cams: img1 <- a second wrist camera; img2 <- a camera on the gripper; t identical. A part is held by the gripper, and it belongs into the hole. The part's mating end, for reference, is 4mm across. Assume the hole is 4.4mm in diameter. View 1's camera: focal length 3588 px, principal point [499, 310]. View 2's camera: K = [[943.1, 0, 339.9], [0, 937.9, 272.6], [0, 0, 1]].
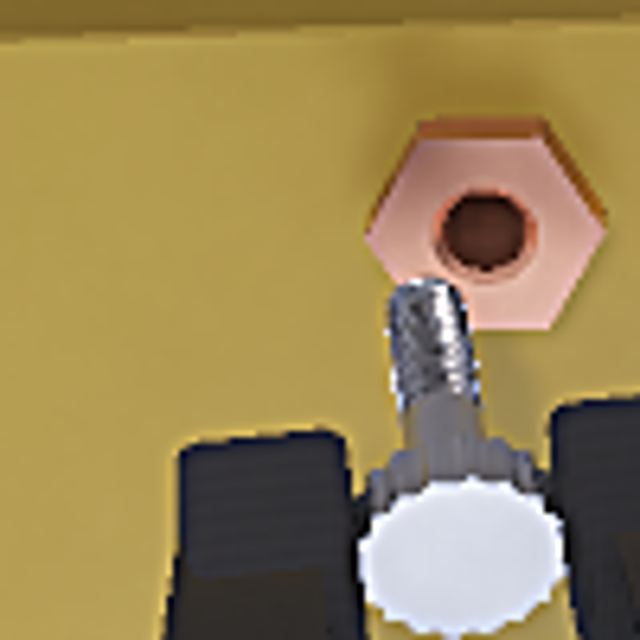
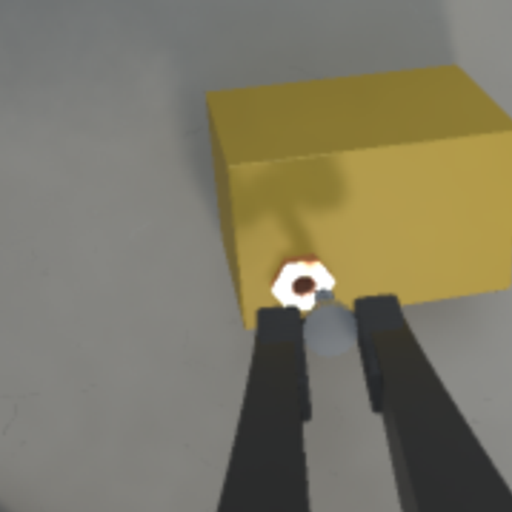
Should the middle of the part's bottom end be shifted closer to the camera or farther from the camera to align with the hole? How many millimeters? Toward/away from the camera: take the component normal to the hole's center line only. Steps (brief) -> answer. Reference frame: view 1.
View 1: leading end at [425, 305], hole at [484, 235]
View 2: leading end at [323, 296], hole at [303, 286]
Let g be the gap along the axis, d the offset away from view 1's camera, and s the offset to the right in view 1
s ≈ -2.5 mm
In view 1 it looks 3.8 mm out along the axis: 0.39 g + 0.92 d + 0.02 s = 3.8
In view 2 it looks 3.2 mm out along the axis: 0.55 g - 0.76 d - 0.33 s = 3.2
Solving: g = 6.4 mm, d = 1.5 mm
Answer: Closer, 1.5 mm
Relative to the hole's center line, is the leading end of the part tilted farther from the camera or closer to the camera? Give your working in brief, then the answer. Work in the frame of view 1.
If it were straight, the part would be seen about 24° from end-on
It's seen about 38° from end-on
Its rear end leans 38 - 24 = 14° farther from the camera, so its leading end points closer to the camera
Answer: Closer
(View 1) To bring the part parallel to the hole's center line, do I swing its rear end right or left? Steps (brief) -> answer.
Leading end at [425, 305]
10 mm back along its center line: [444, 436]
If it were straight, that would be at [412, 392]
The difference has a component of 36.7 px right
At about 21.47 px/mm, that's 36.7 / 21.47 = 1.7 mm
Its rear end leans asin(1.7 / 10) = 10° that way, so its leading end points left
Answer: Left
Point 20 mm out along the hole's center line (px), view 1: [465, 405]
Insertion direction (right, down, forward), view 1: [0.04, -0.41, 0.91]
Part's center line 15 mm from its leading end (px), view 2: [328, 323]
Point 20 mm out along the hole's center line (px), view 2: [325, 344]
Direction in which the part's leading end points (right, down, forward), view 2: [-0.08, -0.29, 0.95]
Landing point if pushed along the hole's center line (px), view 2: [316, 279]
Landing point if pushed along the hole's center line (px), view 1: [432, 255]
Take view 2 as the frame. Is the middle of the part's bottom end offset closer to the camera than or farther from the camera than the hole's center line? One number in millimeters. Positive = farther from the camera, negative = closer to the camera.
-0.3
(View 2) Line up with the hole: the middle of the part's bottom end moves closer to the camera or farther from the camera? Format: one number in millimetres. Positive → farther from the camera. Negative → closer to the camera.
0.3
